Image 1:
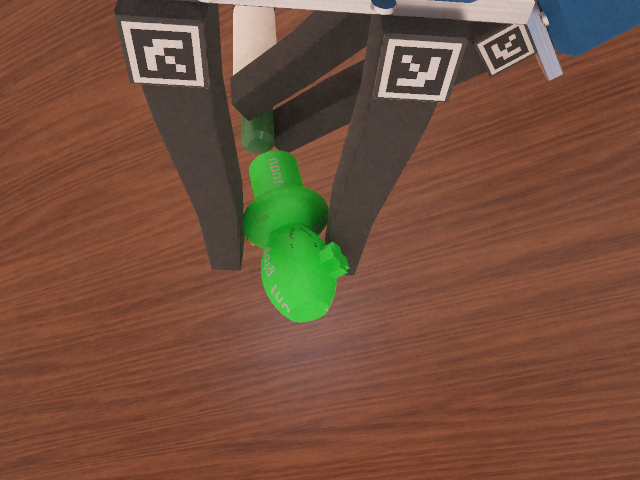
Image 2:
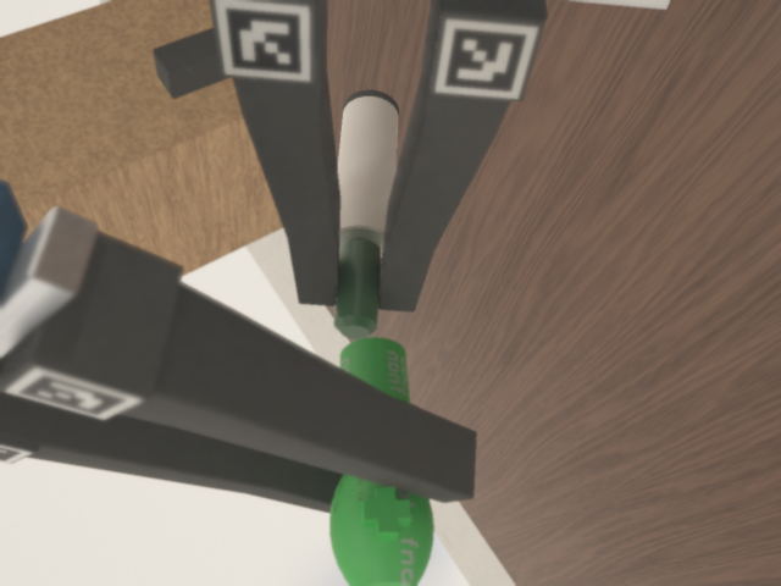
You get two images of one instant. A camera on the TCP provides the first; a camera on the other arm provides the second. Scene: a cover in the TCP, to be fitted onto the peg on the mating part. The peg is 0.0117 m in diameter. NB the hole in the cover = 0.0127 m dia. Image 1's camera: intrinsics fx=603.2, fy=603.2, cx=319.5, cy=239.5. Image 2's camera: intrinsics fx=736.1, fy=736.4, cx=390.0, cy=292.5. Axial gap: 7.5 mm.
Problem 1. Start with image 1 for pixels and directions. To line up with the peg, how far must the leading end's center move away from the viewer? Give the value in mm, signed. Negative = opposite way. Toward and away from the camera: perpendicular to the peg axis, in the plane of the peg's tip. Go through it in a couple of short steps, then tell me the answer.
Image 1: leading end at (273, 167), peg at (258, 146)
Image 2: leading end at (372, 354), peg at (355, 332)
Let g be the gap along the axis, d the offset away from image 1's camera, and s the offset to the right in image 1
s ≈ 4.9 mm
In image 1 it looks 7.2 mm out along the axis: 0.72 g + 0.7 d - 0.01 s = 7.2
In image 2 it looks 5.0 mm across the axis (right is positive): 0.82 d + 0.57 s = 5.0
Solving: g = 7.5 mm, d = 2.7 mm
So: -2.7

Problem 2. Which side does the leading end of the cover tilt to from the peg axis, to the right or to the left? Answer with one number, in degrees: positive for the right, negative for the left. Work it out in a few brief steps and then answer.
Leading end at (273, 167)
50 mm back along its center line: (302, 287)
If it were straight, that would be at (279, 289)
The difference has a component of 23.4 px to the right
At about 3.28 px/mm, that's 23.4 / 3.28 = 7.1 mm
Its rear end leans asin(7.1 / 50) = 8° that way, so its leading end points to the left
So: -8

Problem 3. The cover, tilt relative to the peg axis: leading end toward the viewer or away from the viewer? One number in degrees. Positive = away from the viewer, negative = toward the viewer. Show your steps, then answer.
If it were straight, the cover would be seen about 48° from end-on
It's seen about 49° from end-on
Its rear end leans 49 - 48 = 1° away from the viewer, so its leading end points toward the viewer
So: -1
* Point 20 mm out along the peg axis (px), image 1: (259, 189)
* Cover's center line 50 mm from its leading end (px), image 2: (382, 549)
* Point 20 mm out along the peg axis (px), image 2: (349, 402)
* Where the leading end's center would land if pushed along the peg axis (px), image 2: (374, 329)
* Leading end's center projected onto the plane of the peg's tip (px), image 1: (272, 151)

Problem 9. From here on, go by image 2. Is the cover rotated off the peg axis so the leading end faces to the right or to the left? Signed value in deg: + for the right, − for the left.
-5

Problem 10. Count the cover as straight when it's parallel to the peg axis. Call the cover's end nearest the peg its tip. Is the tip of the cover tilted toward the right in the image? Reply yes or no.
no
